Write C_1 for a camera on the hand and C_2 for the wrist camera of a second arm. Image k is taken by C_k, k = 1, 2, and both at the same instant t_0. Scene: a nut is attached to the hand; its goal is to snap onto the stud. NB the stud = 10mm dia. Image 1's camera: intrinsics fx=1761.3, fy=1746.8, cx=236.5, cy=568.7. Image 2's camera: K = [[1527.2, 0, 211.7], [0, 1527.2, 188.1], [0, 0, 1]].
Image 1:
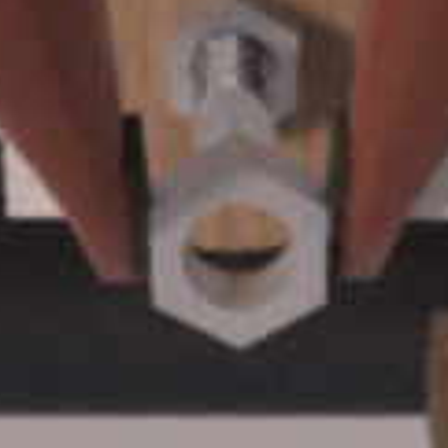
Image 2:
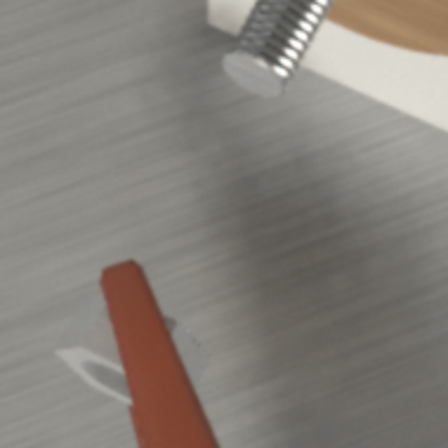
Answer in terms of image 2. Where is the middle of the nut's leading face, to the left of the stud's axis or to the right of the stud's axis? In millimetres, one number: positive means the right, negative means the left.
4
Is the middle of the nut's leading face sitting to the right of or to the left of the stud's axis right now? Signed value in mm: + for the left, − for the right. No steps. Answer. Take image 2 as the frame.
-4
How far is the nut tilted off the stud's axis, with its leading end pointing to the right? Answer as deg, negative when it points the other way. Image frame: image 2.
0
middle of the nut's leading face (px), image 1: [238, 223]
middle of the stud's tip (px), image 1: [233, 129]
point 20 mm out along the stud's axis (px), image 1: [234, 191]
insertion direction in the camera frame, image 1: [0.00, -0.54, 0.84]
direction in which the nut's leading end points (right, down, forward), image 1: [0.00, -0.54, 0.84]
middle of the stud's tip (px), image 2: [253, 77]
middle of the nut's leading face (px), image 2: [148, 325]
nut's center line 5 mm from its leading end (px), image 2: [130, 358]
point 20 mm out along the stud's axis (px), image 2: [187, 194]
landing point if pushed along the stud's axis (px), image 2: [277, 89]
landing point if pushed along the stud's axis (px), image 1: [236, 96]
